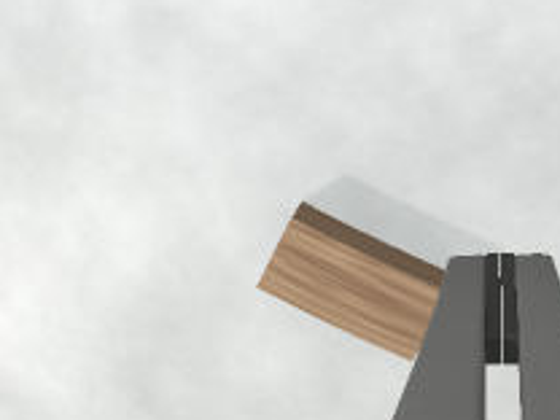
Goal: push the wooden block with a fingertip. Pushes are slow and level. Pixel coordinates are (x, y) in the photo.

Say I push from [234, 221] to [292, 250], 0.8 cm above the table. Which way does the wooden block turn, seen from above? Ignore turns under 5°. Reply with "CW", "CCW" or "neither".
neither
